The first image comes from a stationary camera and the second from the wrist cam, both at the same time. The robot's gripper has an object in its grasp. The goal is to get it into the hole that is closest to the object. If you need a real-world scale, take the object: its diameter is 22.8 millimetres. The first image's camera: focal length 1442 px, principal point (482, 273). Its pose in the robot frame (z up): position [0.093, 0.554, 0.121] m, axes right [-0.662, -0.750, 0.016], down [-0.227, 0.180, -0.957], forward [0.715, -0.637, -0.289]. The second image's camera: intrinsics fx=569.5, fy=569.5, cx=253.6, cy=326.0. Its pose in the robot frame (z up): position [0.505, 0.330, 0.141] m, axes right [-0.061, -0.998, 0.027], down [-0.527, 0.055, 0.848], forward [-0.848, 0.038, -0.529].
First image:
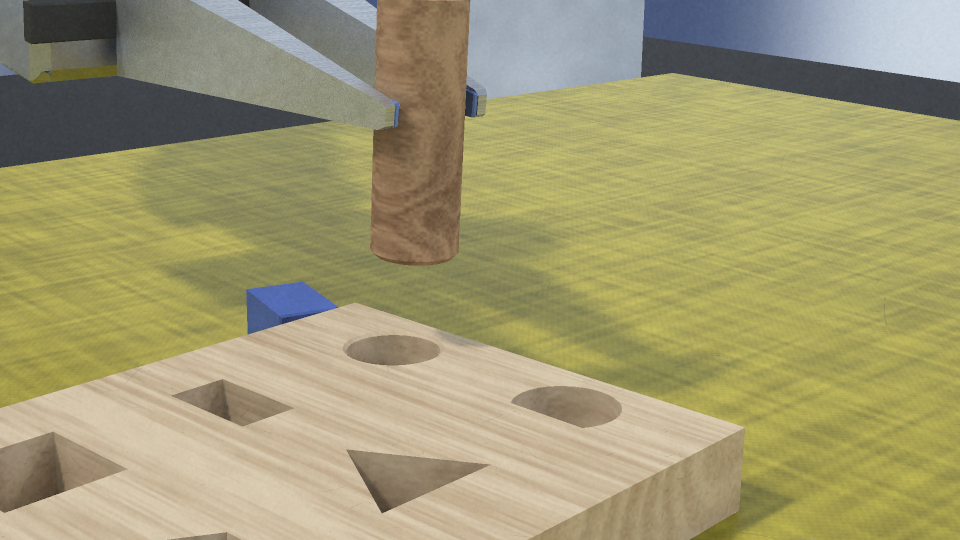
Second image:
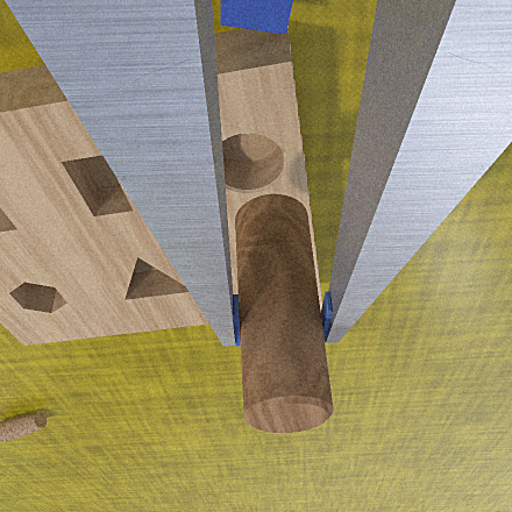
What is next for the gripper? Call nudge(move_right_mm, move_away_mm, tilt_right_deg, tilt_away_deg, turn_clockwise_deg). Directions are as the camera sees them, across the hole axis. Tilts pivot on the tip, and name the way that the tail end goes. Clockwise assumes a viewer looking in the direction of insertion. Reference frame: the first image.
nudge(-5.3, -4.3, -2, 0, 0)
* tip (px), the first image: (414, 254)
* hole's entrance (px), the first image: (393, 347)
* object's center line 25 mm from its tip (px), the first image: (417, 159)
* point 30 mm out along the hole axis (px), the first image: (393, 236)
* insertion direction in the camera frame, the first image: [-0.02, 0.96, 0.29]
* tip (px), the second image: (271, 216)
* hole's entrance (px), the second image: (247, 164)
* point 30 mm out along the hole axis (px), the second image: (249, 232)
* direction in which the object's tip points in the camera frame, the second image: [-0.05, -0.86, 0.51]
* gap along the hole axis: 24.0 mm
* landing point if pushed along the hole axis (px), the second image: (268, 163)
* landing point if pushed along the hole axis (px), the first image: (413, 342)

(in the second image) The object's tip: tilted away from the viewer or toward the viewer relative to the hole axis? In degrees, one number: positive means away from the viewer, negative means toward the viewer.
-1

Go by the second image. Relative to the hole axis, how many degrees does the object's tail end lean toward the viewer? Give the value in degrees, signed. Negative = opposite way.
-1

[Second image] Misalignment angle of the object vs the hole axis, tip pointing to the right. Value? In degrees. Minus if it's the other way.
-1

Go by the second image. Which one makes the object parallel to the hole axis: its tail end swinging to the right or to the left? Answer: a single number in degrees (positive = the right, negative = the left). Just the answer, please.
-1
